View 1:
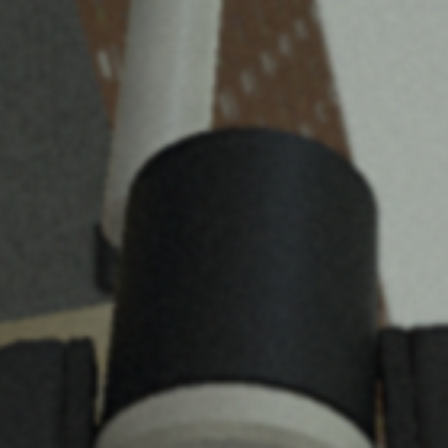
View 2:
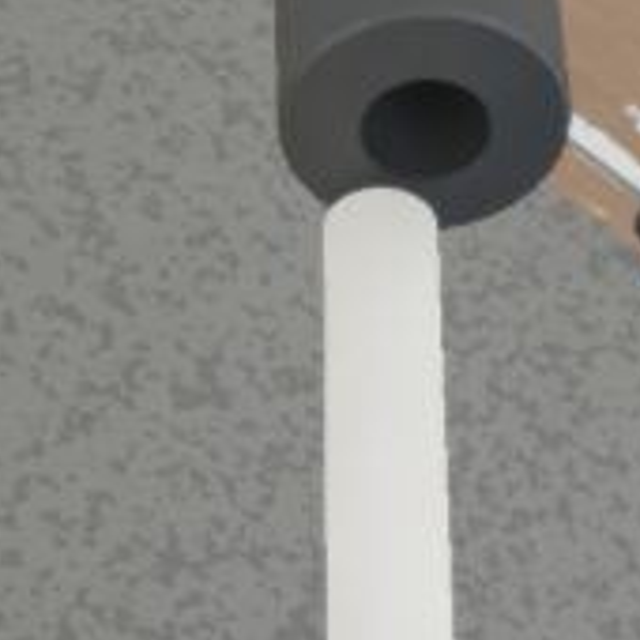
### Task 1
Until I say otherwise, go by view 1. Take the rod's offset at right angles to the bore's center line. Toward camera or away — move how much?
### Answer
4.0 mm toward the camera.

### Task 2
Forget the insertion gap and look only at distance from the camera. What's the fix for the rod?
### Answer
Move it toward the camera.

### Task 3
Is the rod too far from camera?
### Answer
Yes

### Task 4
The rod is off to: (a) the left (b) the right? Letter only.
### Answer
a

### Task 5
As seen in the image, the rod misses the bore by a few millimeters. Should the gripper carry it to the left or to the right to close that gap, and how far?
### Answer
To the right, 7.8 mm
